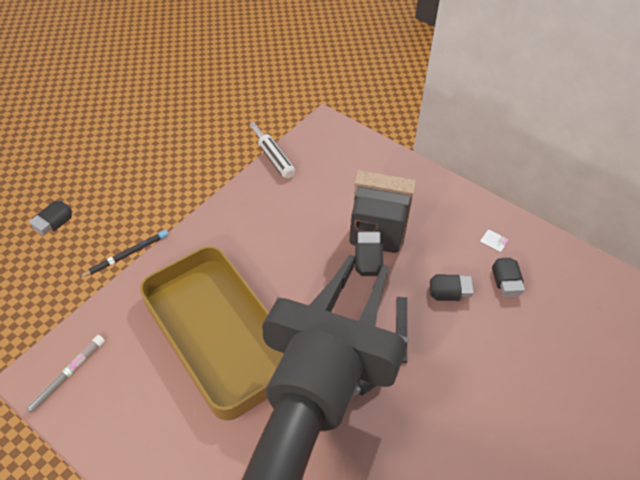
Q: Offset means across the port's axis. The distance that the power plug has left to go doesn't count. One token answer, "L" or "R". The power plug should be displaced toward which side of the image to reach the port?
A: L
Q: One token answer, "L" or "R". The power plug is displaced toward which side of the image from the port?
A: R
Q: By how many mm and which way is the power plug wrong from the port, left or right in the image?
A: 4.7 mm right
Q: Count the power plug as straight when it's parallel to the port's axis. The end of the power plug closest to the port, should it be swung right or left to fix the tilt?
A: It should be swung right.
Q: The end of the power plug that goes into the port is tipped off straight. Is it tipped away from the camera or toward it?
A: toward
